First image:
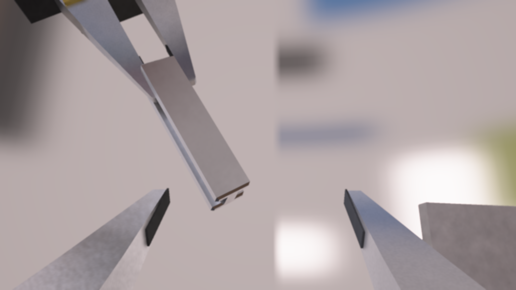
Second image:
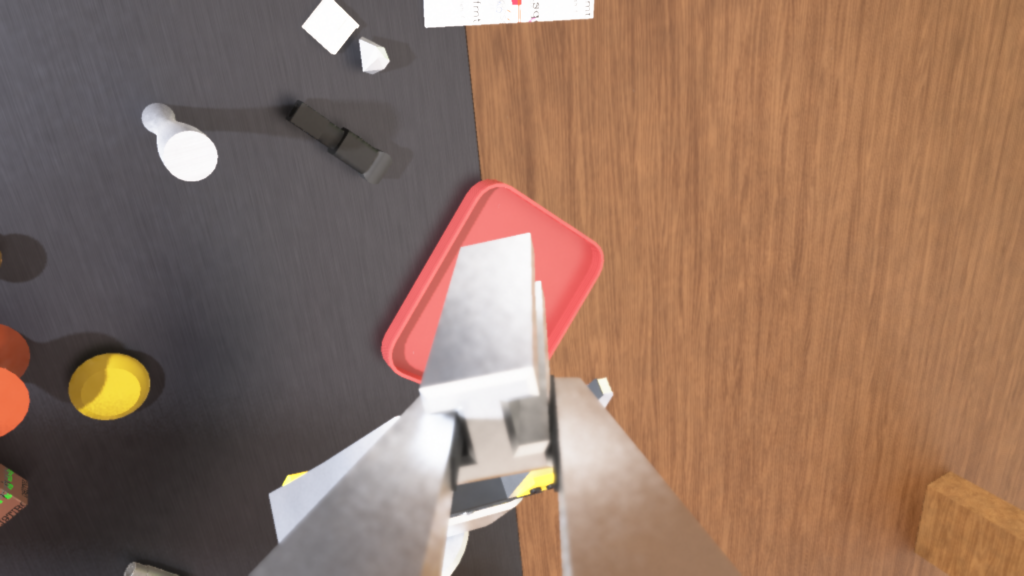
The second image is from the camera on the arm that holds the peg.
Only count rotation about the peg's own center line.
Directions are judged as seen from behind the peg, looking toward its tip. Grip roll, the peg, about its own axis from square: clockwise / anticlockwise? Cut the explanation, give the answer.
Anticlockwise
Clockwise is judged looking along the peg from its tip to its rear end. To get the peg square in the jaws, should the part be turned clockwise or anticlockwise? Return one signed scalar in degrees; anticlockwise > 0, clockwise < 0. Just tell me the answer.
12
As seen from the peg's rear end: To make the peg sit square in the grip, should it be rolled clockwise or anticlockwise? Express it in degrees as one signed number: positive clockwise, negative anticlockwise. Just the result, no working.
12
